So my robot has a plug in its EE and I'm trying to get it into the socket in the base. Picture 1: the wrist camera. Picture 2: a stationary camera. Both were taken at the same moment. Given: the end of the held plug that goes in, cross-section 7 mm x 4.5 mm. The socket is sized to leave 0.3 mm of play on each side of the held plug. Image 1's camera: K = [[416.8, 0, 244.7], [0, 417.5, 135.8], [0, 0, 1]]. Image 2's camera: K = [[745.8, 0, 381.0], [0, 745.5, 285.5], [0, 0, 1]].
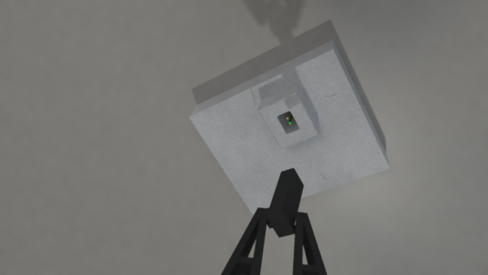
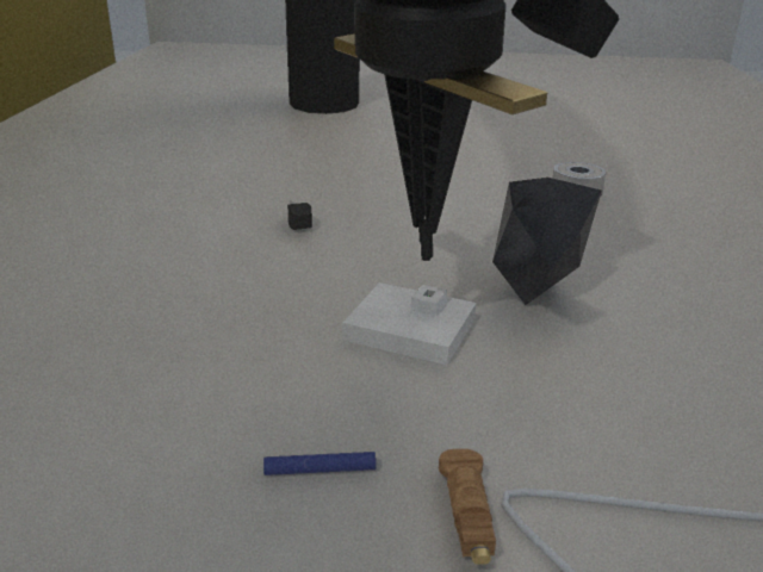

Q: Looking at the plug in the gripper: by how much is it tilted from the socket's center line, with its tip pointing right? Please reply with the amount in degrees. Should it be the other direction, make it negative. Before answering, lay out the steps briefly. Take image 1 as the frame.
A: Tip at (292, 178)
10 mm back along its center line: (286, 199)
If it were straight, that would be at (289, 199)
The difference has a component of 3.0 px left
At about 3.68 px/mm, that's 3.0 / 3.68 = 0.8 mm
Its back end leans asin(0.8 / 10) = 5° that way, so its tip points right
Answer: +5

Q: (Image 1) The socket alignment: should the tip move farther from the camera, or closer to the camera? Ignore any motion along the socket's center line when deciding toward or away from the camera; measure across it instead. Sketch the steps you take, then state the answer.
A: Image 1: tip at (292, 178), socket at (288, 122)
Image 2: tip at (427, 258), socket at (429, 293)
Let g be the gap along the axis, d the offset away from image 1's camera, and s the offset to the right in image 1
s ≈ 4.1 mm
In image 1 it looks 15.8 mm out along the axis: 0.45 g + 0.89 d - 0.03 s = 15.8
In image 2 it looks 18.0 mm out along the axis: 0.88 g - 0.29 d - 0.38 s = 18.0
Solving: g = 24.1 mm, d = 5.7 mm
Answer: closer

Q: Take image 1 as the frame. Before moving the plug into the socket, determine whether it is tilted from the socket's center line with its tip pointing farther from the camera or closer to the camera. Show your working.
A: If it were straight, the plug would be seen about 34° from end-on
It's seen about 37° from end-on
Its back end leans 37 - 34 = 3° farther from the camera, so its tip points closer to the camera
Answer: closer

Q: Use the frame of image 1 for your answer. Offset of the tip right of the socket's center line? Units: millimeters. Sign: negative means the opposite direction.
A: +4.1

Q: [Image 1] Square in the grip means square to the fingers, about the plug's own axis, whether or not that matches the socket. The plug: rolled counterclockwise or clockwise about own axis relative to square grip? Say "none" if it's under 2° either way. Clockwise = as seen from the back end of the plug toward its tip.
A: counterclockwise
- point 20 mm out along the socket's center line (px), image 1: (282, 152)
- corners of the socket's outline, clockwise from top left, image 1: (276, 116), (290, 110), (300, 129), (286, 134)
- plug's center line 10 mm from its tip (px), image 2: (426, 240)
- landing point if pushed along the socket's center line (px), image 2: (425, 299)
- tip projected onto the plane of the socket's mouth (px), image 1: (297, 139)
